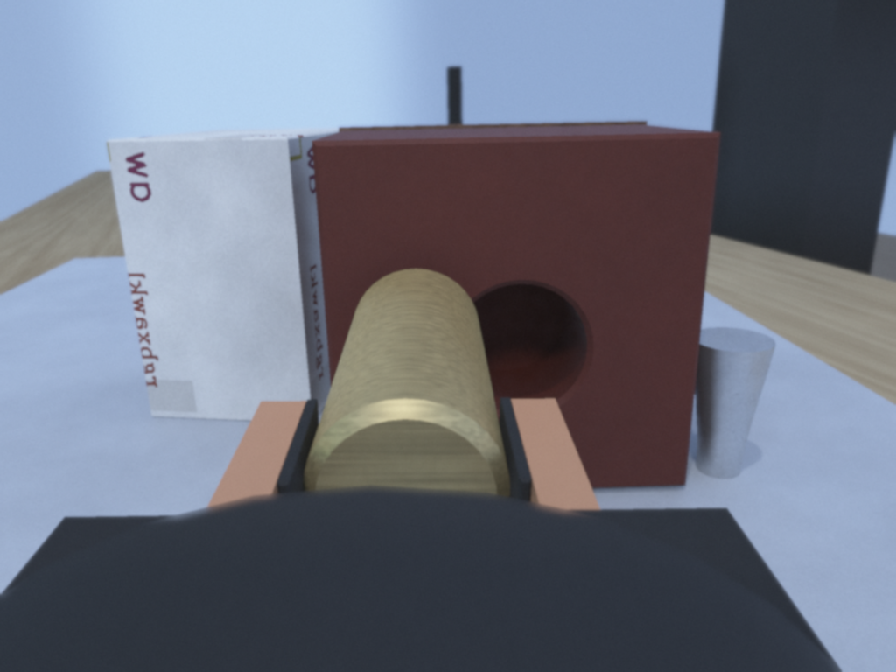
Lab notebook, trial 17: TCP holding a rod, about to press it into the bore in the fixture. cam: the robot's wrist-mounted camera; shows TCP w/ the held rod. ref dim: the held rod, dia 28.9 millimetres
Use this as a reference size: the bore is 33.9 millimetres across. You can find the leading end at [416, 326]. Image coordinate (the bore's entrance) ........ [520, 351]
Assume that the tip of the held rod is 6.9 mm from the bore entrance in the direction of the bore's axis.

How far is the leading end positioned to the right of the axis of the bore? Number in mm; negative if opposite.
-23.4

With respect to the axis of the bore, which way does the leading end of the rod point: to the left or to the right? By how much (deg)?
0.6° right

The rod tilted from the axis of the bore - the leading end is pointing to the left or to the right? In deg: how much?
0.6° right

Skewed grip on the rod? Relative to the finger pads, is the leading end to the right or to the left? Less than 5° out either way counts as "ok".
ok

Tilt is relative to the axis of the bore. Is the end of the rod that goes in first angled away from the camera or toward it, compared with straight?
toward

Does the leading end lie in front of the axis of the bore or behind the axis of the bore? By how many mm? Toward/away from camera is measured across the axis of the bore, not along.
13.2 mm in front

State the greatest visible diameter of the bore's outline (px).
137

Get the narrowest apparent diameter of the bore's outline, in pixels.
127

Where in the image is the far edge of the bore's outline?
[529, 413]

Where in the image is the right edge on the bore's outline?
[587, 339]

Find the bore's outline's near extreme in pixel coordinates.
[510, 286]

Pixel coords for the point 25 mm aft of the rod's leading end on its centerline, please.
[414, 368]

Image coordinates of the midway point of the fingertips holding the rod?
[409, 428]

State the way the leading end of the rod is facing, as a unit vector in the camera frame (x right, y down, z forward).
[-0.02, -0.34, 0.94]

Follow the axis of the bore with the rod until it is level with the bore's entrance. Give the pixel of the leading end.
[416, 318]

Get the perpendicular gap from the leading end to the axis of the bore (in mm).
26.9
